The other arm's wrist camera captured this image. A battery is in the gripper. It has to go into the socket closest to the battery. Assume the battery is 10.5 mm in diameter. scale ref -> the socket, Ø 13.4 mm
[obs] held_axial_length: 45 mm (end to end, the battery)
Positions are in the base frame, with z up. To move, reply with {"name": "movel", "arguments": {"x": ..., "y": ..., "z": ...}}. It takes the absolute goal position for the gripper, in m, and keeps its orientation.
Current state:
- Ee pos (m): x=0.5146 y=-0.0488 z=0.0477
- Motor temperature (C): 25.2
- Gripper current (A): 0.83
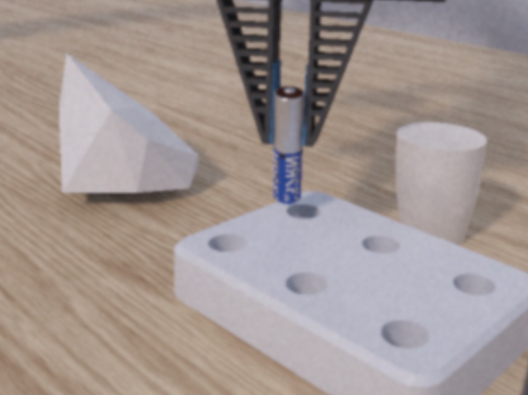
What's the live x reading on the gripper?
0.5146 m
